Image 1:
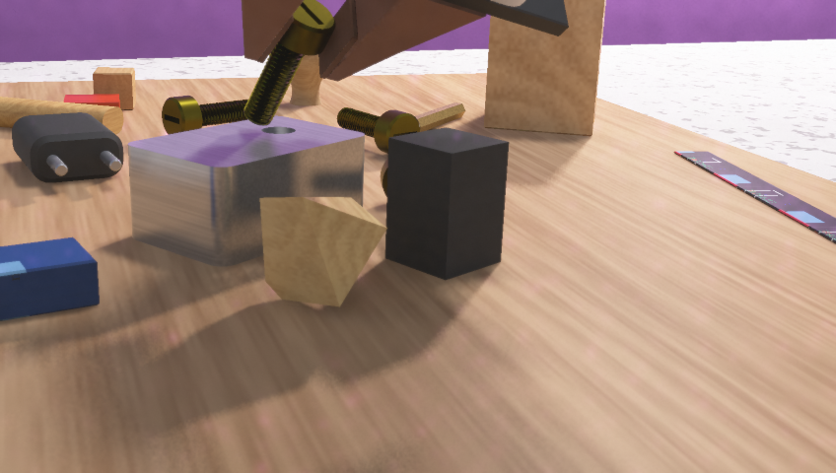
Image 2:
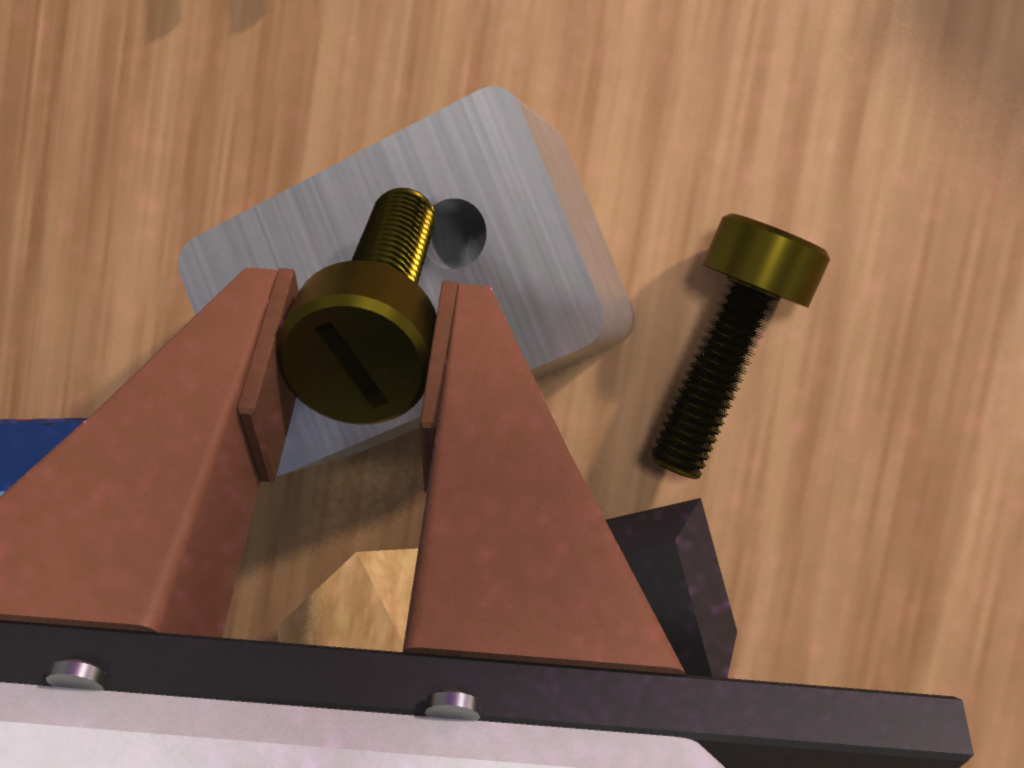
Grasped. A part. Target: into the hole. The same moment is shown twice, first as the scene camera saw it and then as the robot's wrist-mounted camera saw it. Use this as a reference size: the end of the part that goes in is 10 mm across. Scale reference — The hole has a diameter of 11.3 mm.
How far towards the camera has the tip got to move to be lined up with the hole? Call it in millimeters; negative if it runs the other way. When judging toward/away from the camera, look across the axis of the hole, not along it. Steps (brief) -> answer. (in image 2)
Image 2: tip at (404, 215), hole at (453, 233)
Image 1: tip at (257, 116), hole at (278, 130)
Let g be the gap along the axis, d the offset away from image 2's camera, and s the offset downward in image 2
s ≈ -0.8 mm
In image 2 it looks 8.0 mm out along the axis: 0.35 g + 0.94 d + 0.01 s = 8.0
In image 1 it looks 4.4 mm out along the axis: 0.98 g - 0.03 d - 0.21 s = 4.4
Solving: g = 4.5 mm, d = 6.8 mm
Answer: 6.8

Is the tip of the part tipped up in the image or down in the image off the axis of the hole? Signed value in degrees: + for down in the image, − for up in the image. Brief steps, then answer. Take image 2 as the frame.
Tip at (404, 215)
30 mm back along its center line: (371, 311)
If it were straight, that would be at (314, 190)
The difference has a component of 102.9 px down in the image
At about 7.7 px/mm, that's 102.9 / 7.7 = 13.4 mm
Its back end leans asin(13.4 / 30) = 27° that way, so its tip points up in the image
Answer: -27
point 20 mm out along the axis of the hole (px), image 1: (278, 69)
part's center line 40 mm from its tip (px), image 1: (304, 19)
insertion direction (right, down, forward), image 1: [-0.04, 0.95, 0.31]
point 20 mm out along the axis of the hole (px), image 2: (404, 221)
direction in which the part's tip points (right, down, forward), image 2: [0.05, -0.56, 0.83]
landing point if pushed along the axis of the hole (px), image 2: (415, 218)
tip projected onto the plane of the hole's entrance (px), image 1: (257, 130)
